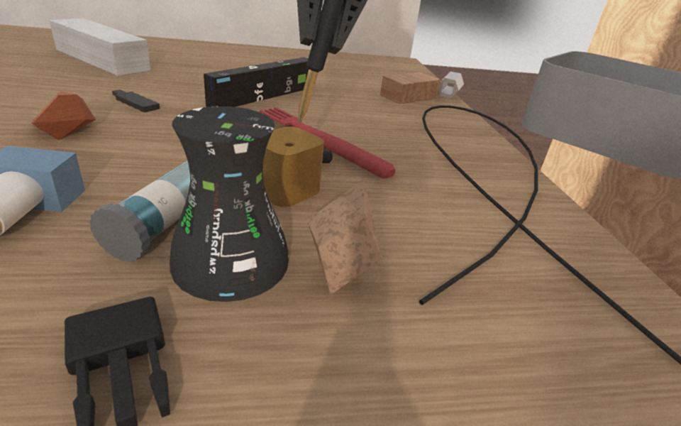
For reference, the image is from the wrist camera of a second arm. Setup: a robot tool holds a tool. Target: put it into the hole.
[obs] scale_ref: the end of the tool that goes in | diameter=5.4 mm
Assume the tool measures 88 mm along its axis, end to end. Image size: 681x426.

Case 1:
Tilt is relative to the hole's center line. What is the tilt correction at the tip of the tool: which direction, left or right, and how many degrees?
Right, 12°

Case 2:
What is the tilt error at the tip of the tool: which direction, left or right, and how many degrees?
Left, 12°

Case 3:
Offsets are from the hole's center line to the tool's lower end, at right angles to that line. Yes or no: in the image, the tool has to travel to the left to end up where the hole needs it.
Yes

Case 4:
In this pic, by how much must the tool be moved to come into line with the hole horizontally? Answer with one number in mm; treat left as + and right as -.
+5 mm

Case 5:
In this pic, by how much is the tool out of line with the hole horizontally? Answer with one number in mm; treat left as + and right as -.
-5 mm
